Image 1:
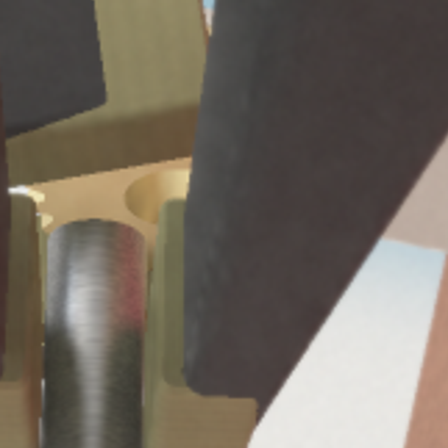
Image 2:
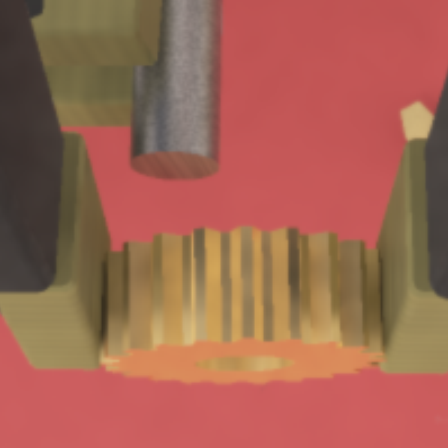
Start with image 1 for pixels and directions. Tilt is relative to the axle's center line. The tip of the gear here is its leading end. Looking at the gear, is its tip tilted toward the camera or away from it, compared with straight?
toward

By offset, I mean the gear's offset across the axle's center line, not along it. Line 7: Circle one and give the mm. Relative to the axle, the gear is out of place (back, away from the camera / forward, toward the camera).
Back, away from the camera, 7.0 mm

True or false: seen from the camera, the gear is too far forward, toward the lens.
False

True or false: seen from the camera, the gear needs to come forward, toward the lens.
True

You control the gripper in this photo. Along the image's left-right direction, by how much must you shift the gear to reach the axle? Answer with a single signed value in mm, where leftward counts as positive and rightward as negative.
+8.6 mm

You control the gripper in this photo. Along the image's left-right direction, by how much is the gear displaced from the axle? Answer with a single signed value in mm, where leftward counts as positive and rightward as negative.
-8.6 mm

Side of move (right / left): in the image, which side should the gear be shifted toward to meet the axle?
Left
